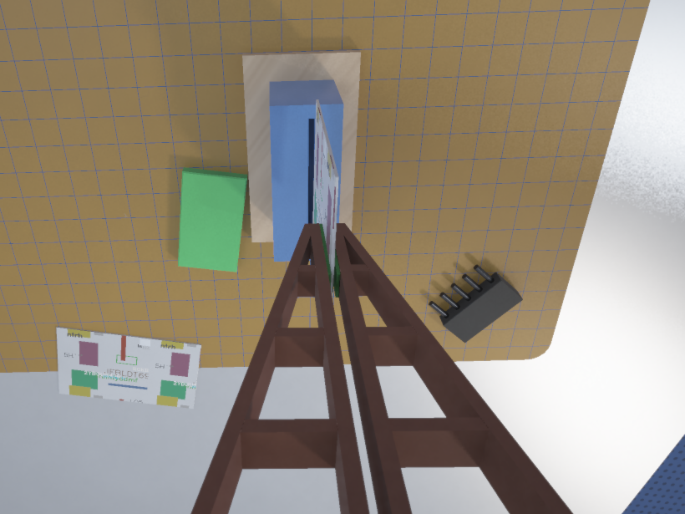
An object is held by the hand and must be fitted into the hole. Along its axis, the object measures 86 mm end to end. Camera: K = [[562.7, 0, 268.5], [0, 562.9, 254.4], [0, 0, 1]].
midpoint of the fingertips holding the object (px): (324, 234)
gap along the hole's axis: 10.9 mm
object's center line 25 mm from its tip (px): (318, 191)
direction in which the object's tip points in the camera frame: [0.02, -0.46, 0.89]
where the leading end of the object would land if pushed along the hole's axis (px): (313, 158)

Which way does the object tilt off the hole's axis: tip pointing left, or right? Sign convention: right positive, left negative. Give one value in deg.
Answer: 1

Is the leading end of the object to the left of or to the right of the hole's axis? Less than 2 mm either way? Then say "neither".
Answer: right
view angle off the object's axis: 19 deg

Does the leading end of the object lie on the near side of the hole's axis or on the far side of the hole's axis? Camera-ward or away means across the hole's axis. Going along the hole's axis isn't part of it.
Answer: near side
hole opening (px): (311, 183)
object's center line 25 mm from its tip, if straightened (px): (320, 194)

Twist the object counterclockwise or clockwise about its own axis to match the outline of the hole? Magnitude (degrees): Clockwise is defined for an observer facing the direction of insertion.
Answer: 1 deg counterclockwise

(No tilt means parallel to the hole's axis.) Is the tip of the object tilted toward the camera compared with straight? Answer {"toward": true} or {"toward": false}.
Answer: {"toward": false}
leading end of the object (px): (315, 168)
